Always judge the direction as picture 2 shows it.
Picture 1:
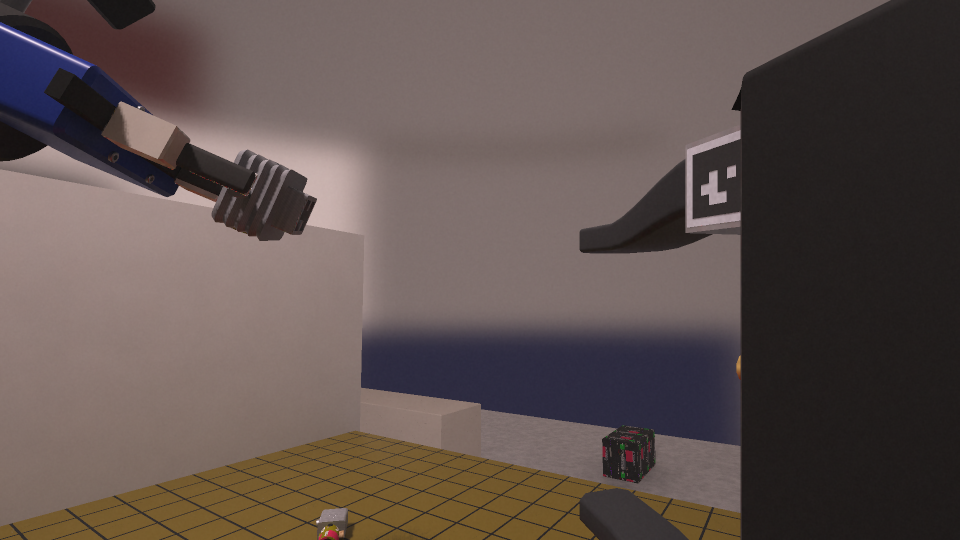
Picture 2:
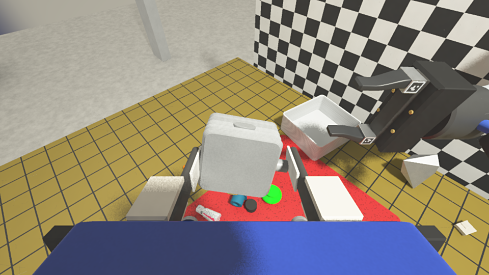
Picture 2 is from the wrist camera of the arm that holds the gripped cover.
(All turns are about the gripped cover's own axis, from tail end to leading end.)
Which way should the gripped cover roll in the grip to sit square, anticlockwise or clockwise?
Anticlockwise
